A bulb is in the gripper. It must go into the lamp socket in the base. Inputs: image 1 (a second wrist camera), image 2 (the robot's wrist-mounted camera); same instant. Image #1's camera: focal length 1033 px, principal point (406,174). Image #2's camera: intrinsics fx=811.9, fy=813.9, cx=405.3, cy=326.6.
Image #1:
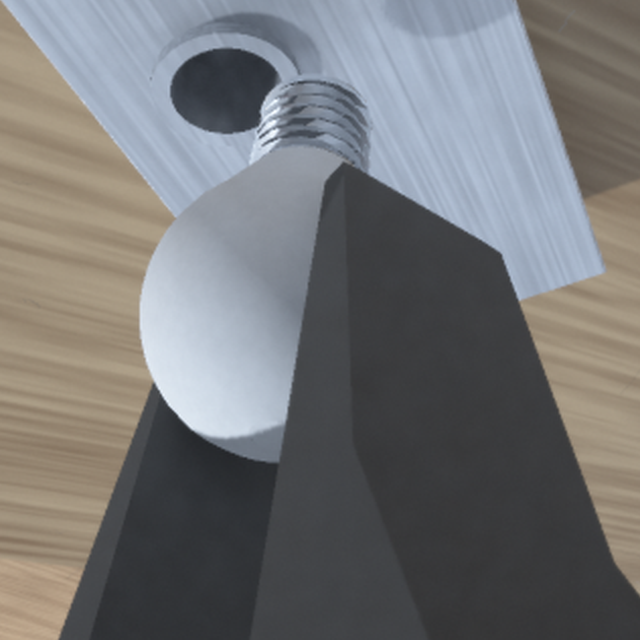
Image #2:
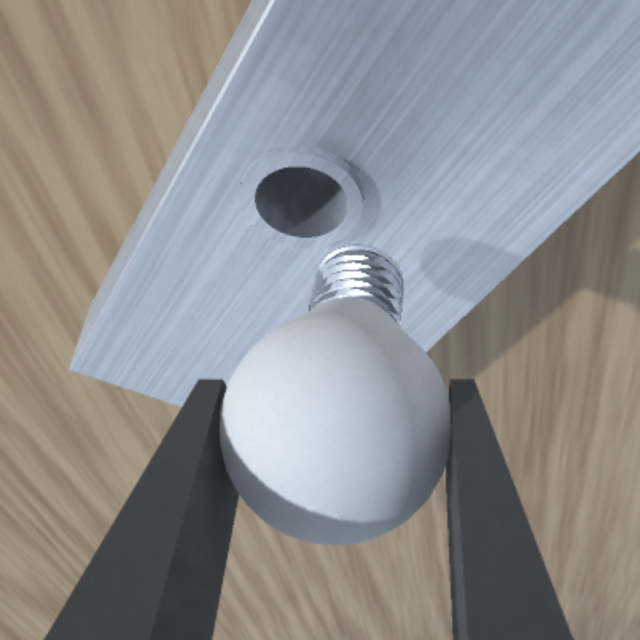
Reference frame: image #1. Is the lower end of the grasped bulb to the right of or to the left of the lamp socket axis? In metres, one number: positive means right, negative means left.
0.0094

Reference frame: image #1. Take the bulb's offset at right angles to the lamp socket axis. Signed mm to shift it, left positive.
9.4 mm
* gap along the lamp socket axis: 0.0085 m
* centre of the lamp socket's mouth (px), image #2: (301,203)
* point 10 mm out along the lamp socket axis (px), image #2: (294,255)
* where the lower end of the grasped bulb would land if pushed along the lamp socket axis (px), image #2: (362,235)

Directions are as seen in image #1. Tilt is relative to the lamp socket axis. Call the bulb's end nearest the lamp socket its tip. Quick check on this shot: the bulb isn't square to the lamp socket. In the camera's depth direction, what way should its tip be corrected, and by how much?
Toward the camera, 3°

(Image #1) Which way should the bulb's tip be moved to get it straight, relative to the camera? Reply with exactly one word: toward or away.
toward
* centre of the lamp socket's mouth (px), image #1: (227,92)

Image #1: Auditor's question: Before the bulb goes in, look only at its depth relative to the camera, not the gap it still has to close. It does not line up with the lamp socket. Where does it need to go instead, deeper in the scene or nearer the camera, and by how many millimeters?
Deeper in the scene, 3.1 mm

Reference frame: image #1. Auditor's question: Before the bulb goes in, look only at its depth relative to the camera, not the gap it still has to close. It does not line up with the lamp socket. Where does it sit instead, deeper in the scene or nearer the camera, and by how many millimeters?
Nearer the camera, 3.1 mm
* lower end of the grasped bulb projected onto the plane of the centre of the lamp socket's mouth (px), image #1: (310,65)
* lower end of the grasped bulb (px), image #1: (316,116)

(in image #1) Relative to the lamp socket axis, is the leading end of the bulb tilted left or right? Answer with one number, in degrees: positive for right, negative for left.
10

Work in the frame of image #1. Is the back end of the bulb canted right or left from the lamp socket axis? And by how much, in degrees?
10 degrees left
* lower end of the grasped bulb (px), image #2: (360,279)
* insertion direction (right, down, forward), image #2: [0.00, -0.76, 0.65]
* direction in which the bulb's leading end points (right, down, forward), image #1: [0.02, -0.66, 0.75]
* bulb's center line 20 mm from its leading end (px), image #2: (344,382)
